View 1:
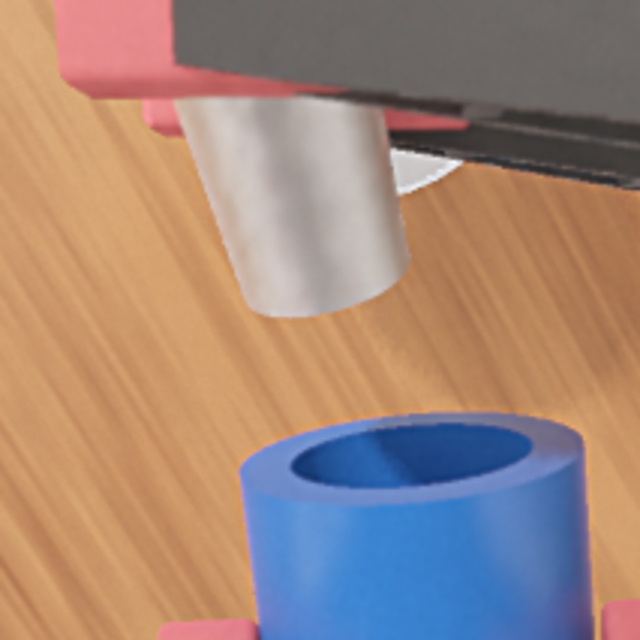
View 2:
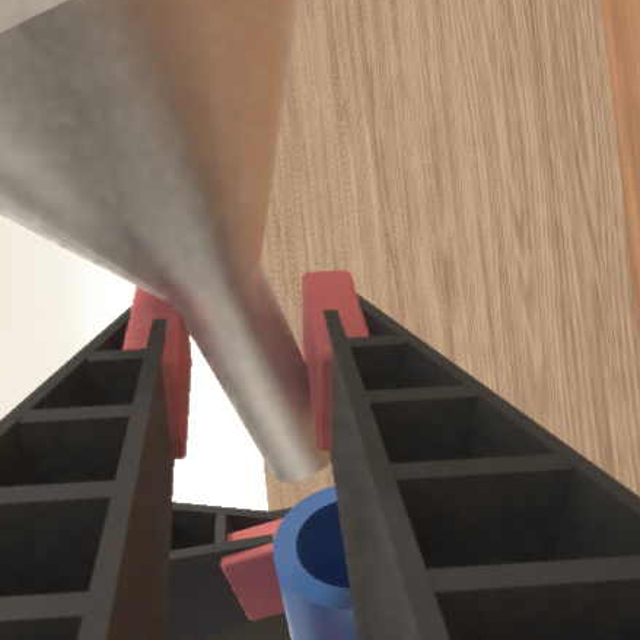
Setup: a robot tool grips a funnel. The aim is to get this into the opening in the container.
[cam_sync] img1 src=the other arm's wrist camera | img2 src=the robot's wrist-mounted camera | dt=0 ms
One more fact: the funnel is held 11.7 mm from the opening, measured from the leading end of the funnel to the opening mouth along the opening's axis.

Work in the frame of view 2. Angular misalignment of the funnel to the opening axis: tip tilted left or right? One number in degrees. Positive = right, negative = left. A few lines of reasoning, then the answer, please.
Tip at (305, 456)
50 mm back along its center line: (125, 102)
If it were straight, that would be at (235, 74)
The difference has a component of 120.1 px left
At about 9.24 px/mm, that's 120.1 / 9.24 = 13.0 mm
Its back end leans asin(13.0 / 50) = 15° that way, so its tip points right
Answer: 15

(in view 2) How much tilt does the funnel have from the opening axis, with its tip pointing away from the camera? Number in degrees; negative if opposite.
-8

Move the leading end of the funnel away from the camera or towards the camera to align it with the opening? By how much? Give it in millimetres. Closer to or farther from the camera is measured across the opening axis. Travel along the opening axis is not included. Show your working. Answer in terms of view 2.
View 2: tip at (305, 456), opening at (352, 540)
View 1: tip at (327, 277), opening at (411, 453)
Let g be the gap along the axis, d the offset away from view 2's camera, and s the offset to the right in view 2
s ≈ -4.2 mm
In view 2 it looks 10.8 mm out along the axis: 0.69 g + 0.72 d + 0.02 s = 10.8
In view 1 it looks -3.8 mm across the axis (right is positive): -1.0 d + 0.01 s = -3.8
Solving: g = 11.9 mm, d = 3.8 mm
Answer: 3.8 mm towards
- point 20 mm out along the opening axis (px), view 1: (380, 114)
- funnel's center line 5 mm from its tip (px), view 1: (304, 193)
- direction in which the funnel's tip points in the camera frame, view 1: [0.21, 0.81, 0.55]
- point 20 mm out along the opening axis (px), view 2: (332, 417)
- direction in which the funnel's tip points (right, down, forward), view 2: [0.42, 0.87, 0.25]
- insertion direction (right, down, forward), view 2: [0.16, 0.90, 0.40]
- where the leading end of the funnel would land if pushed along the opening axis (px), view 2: (317, 524)
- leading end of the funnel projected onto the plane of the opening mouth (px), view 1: (348, 477)

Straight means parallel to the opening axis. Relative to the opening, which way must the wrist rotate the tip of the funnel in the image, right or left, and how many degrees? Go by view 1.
Left, 8 degrees

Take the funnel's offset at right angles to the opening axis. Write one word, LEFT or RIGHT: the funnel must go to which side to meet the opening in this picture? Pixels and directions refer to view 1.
RIGHT

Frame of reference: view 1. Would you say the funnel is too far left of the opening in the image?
Yes
